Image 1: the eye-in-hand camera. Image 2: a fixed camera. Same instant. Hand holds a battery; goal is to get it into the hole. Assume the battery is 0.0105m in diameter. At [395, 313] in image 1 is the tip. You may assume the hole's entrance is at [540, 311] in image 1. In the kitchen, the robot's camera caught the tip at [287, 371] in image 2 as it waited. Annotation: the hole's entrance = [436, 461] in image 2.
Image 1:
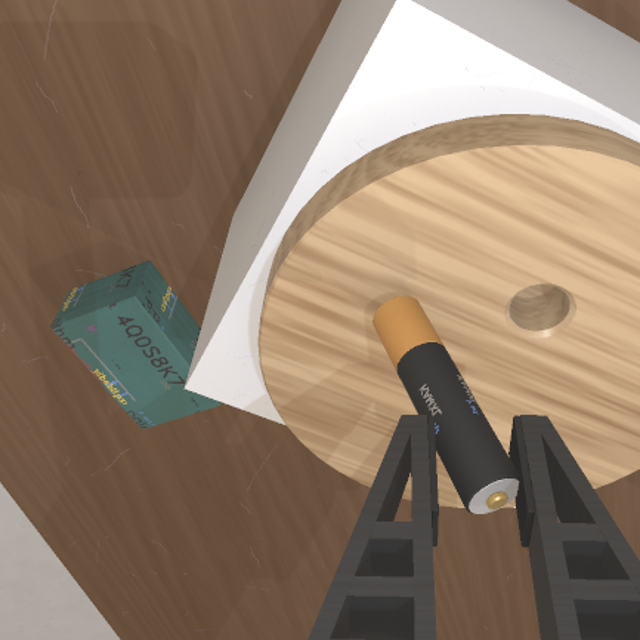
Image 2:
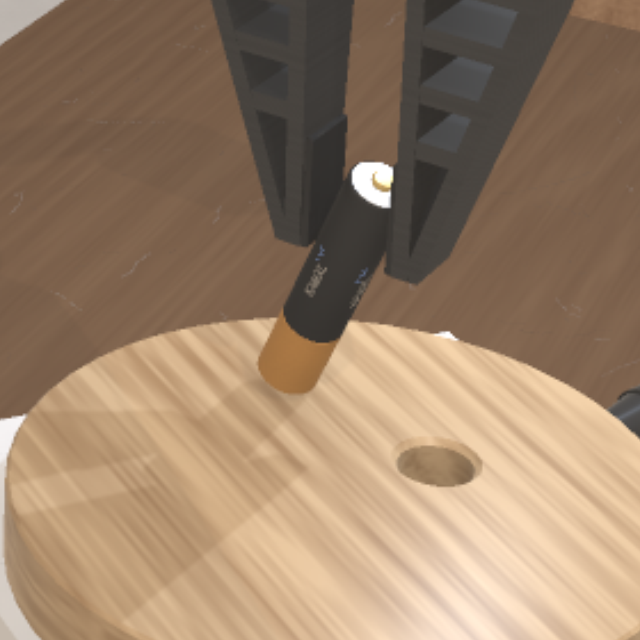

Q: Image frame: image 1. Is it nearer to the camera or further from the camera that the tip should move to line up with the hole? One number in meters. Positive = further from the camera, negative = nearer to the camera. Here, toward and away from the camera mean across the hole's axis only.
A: 0.0080

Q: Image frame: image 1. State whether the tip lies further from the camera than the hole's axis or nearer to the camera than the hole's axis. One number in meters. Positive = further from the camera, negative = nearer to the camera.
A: -0.0080

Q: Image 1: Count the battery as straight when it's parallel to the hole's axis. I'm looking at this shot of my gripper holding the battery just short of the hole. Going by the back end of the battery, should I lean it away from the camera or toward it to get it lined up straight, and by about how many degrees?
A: Toward the camera, 11°

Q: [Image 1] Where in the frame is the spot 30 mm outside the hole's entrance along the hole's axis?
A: [569, 420]

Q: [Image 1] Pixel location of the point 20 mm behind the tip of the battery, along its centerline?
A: [435, 387]

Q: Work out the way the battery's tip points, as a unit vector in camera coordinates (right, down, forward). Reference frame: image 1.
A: [-0.34, -0.64, 0.69]

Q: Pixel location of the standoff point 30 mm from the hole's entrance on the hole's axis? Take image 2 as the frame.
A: [461, 295]

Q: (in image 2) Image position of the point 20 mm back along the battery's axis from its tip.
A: [327, 290]

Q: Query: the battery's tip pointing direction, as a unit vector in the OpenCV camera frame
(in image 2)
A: [-0.34, 0.59, 0.73]

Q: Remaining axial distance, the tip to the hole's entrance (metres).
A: 0.0036 m

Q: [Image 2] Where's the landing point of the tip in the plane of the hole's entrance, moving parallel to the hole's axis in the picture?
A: [285, 390]

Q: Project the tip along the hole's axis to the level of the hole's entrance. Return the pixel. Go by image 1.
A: [395, 302]

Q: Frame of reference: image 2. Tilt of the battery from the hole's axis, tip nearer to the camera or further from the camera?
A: Further

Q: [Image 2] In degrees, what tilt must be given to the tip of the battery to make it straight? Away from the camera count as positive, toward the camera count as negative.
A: -16°
